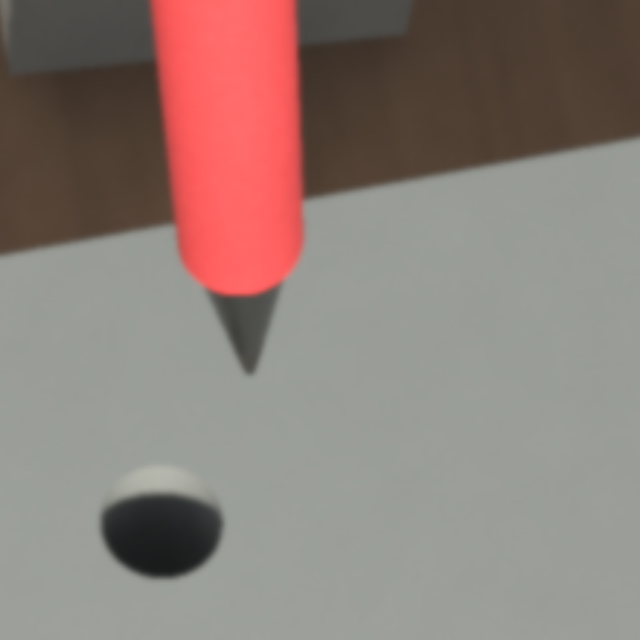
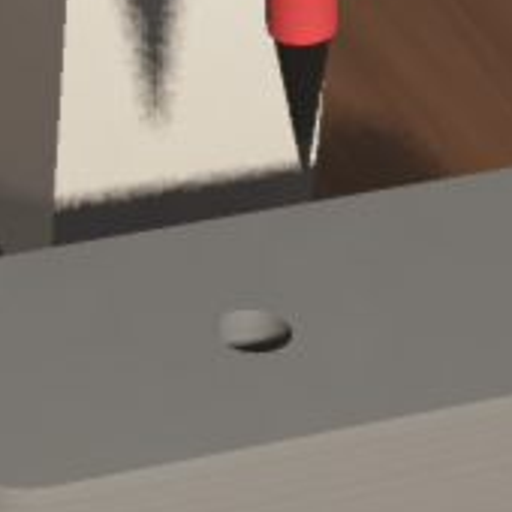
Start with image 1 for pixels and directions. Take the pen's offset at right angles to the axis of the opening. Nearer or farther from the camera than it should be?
farther

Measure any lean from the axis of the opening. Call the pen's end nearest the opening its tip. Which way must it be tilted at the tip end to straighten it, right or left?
left

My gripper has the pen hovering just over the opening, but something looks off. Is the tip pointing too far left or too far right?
Too far right.

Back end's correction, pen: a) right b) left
a

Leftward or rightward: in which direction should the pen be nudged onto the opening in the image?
Leftward

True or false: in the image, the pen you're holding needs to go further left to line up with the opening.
True
